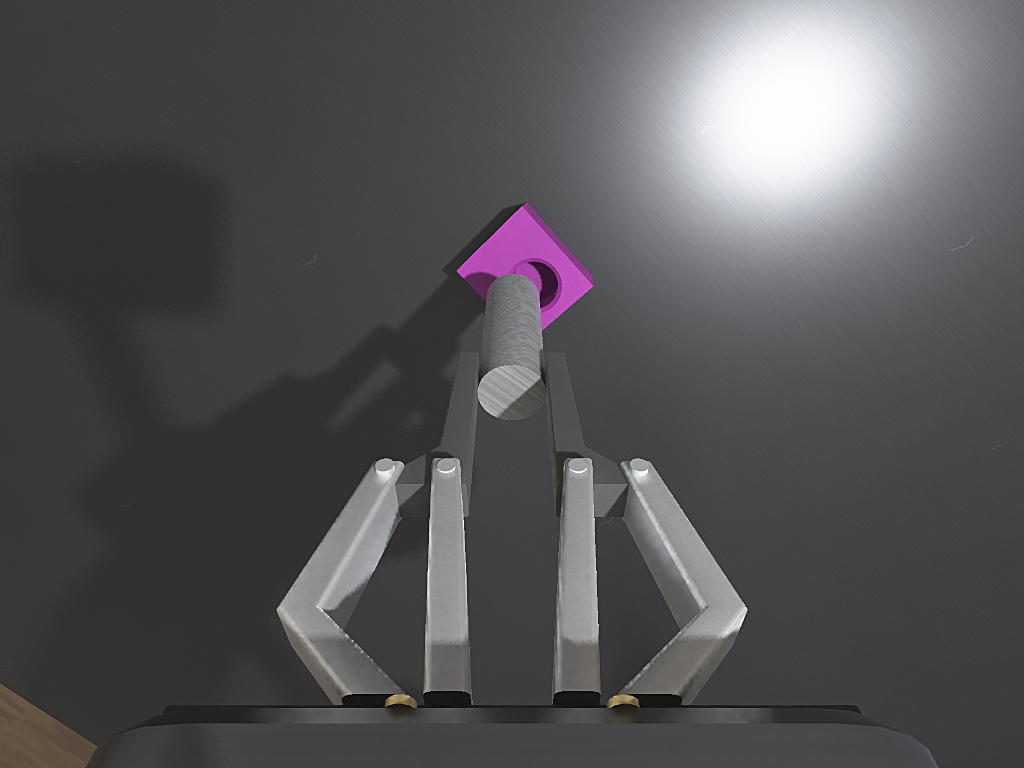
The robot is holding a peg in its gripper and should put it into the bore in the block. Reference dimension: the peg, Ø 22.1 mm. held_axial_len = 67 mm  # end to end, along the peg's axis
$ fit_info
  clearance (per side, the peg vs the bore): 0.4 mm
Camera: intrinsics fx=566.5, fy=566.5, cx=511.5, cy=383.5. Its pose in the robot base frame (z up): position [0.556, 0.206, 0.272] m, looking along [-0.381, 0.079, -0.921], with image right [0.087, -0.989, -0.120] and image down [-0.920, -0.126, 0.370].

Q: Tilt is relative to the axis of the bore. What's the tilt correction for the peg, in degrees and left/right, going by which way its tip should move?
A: 6° right
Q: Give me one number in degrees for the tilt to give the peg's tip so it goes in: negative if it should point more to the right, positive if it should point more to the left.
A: -6°
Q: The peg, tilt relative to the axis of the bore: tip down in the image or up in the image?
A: Up
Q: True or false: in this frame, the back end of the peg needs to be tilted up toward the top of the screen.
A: True
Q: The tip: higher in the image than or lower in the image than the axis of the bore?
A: Higher
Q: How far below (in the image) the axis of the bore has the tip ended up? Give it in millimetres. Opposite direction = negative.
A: -2.5
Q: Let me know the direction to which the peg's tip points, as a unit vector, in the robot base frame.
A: [0.23, 0.13, -0.97]
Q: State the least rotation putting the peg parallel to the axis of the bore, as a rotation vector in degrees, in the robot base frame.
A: [-8, 13, 0]
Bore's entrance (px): (533, 286)
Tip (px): (513, 298)
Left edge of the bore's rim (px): (509, 285)
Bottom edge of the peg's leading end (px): (513, 321)
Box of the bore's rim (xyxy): [510, 262, 557, 309]
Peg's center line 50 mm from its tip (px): (512, 364)
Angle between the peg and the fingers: 0 degrees
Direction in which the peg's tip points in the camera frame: [0.01, -0.58, 0.81]
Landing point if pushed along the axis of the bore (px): (521, 280)
